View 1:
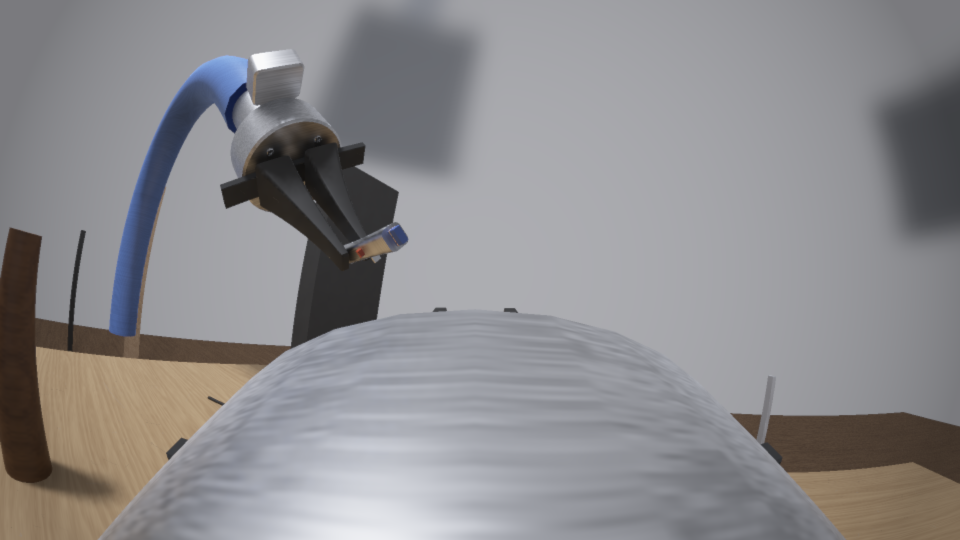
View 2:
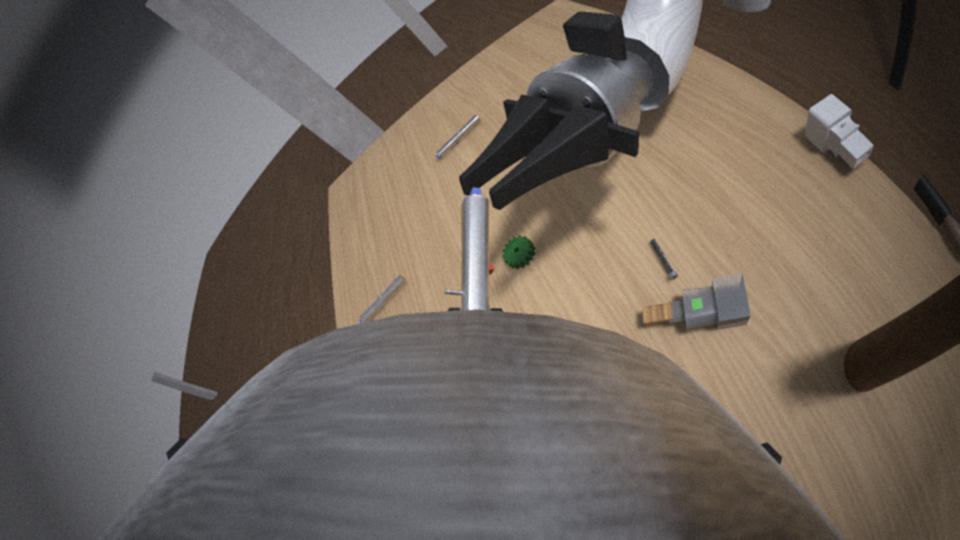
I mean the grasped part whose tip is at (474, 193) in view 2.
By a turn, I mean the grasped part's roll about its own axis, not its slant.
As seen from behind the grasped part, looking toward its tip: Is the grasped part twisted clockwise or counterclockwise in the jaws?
clockwise

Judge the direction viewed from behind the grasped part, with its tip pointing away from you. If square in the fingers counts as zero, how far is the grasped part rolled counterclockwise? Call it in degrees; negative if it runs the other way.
-14
